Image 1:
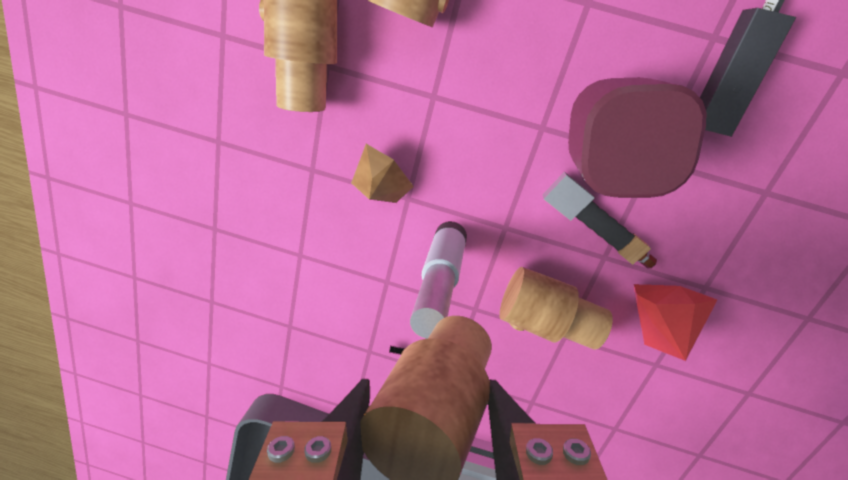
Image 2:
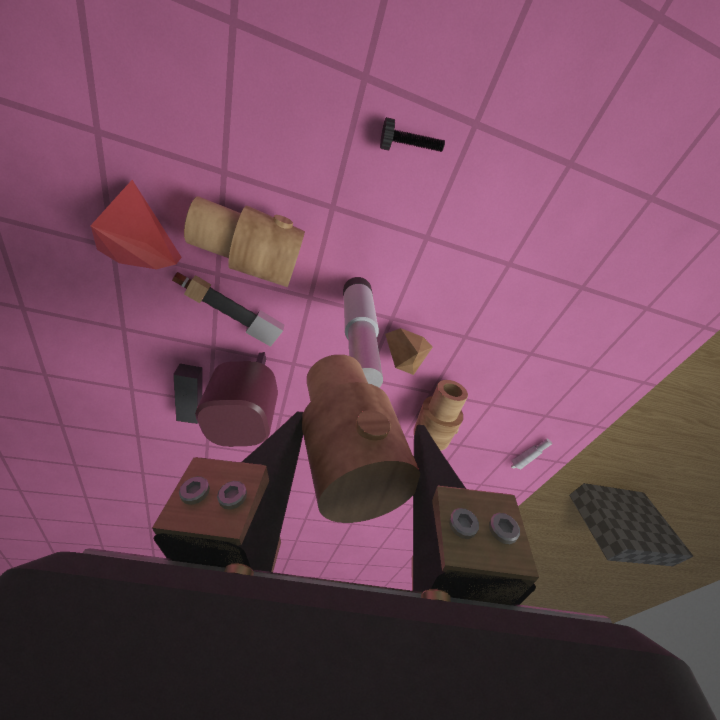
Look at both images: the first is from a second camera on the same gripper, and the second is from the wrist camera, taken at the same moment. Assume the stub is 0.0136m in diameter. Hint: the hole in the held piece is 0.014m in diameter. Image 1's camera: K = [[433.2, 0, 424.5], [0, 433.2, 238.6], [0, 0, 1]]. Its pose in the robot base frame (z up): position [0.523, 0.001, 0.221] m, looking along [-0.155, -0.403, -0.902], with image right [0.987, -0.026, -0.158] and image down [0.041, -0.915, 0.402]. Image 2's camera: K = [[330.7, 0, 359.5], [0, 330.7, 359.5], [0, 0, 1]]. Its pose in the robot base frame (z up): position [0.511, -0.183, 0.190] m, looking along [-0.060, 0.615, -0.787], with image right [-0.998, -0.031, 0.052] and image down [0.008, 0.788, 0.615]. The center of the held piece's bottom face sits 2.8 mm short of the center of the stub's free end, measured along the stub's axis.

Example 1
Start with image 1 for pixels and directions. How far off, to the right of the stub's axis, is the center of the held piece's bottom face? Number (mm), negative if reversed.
14
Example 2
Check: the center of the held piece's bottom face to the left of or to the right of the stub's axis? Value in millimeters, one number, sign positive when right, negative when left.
14
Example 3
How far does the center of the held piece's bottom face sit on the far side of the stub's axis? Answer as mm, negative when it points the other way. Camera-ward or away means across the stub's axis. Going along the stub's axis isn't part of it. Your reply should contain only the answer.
3
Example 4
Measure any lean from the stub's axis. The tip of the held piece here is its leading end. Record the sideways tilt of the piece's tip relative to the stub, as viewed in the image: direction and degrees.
Right, 12°
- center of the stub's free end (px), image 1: (427, 323)
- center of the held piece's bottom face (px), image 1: (462, 341)
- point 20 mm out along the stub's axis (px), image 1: (418, 358)
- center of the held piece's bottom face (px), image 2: (334, 376)
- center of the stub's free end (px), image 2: (366, 380)
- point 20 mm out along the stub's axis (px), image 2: (370, 417)
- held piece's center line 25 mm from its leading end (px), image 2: (349, 424)
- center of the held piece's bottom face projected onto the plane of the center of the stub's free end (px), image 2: (334, 372)
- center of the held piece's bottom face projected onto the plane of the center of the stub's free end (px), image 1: (462, 336)
